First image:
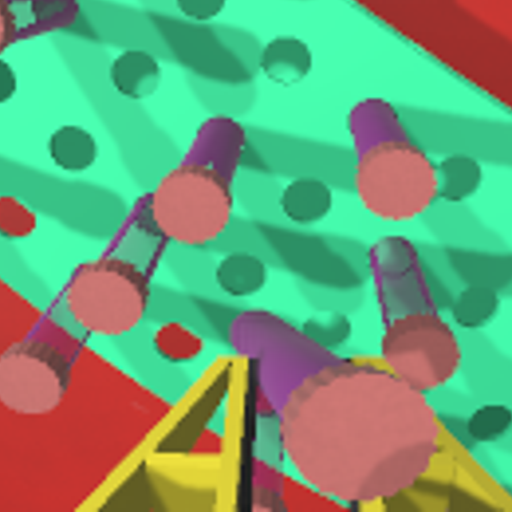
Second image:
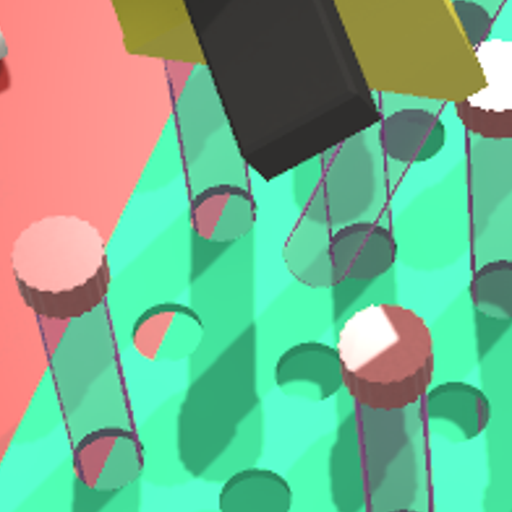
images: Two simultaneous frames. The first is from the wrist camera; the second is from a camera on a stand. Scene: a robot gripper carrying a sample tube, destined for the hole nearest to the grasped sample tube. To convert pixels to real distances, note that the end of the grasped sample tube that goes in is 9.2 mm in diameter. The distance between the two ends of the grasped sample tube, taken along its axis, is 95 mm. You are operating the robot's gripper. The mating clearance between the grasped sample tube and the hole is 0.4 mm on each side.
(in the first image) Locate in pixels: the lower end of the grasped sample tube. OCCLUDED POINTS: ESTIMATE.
(256, 333)
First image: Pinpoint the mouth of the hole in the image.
(241, 275)
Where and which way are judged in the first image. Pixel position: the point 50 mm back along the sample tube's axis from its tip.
(293, 370)
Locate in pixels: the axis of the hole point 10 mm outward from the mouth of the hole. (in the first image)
(238, 291)
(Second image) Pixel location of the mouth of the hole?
(310, 372)
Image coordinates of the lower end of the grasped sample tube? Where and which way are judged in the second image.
(315, 260)
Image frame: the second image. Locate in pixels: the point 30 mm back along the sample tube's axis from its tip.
(381, 142)
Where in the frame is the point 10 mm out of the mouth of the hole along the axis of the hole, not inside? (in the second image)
(305, 335)
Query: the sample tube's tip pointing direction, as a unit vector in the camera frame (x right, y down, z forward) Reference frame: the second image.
[-0.38, 0.51, 0.77]
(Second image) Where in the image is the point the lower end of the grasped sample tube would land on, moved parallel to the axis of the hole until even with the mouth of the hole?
(331, 395)
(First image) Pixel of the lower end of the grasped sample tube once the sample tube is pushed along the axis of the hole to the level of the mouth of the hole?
(265, 268)
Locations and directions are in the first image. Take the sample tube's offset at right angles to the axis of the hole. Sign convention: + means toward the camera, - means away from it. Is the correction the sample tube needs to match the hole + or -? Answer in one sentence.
The correction is -.
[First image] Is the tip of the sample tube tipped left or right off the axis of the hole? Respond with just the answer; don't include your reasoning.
left
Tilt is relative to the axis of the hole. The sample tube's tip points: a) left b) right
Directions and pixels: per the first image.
a
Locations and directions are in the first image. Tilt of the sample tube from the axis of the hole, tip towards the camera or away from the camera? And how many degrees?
away, 19.0°
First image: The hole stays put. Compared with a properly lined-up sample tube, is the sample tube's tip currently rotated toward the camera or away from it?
The tip is rotated 19.0° away from the camera.
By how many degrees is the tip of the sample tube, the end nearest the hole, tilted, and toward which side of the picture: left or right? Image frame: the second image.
19.1° to the left
